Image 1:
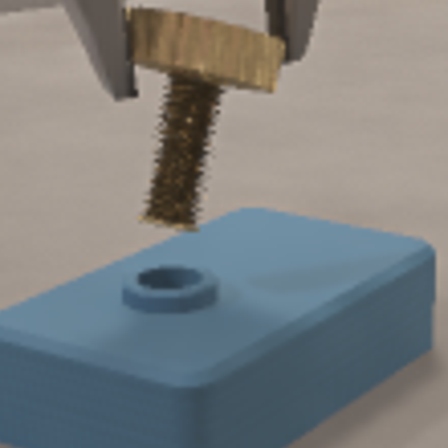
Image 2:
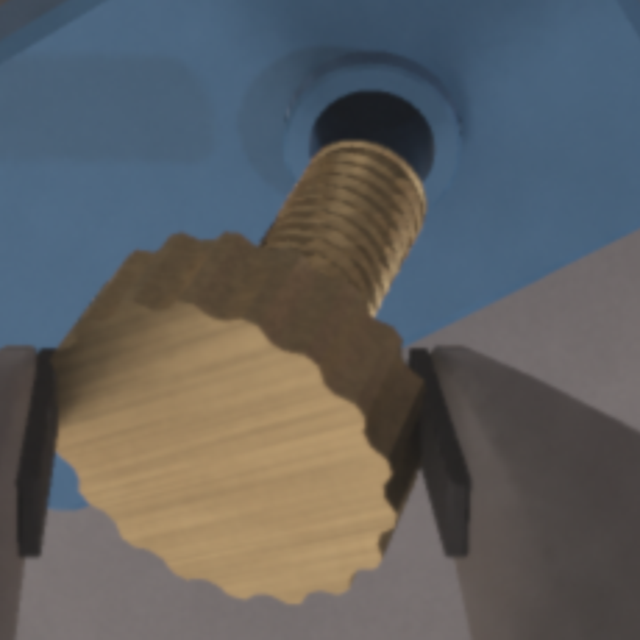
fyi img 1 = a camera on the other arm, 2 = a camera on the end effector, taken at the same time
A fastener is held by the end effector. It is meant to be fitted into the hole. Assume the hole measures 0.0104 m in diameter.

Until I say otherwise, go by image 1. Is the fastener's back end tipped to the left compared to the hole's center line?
no
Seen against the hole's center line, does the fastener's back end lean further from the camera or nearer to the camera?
further
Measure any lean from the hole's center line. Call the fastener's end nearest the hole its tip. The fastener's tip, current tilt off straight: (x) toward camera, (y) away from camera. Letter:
x
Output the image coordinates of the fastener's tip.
[168, 226]
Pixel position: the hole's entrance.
[169, 277]
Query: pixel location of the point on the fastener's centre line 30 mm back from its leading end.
[205, 29]
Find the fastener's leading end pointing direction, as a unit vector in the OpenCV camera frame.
[-0.20, 0.98, 0.10]
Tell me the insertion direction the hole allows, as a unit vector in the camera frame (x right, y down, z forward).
[-0.01, 0.92, 0.39]
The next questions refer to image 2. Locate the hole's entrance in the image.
[371, 148]
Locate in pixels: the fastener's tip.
[368, 191]
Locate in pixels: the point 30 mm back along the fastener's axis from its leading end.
[215, 452]
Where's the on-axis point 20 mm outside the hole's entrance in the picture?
[367, 261]
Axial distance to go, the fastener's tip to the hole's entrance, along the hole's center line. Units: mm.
8 mm
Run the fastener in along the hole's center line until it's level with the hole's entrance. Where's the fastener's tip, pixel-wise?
[369, 149]
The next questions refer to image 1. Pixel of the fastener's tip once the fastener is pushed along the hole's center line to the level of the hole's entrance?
[170, 277]
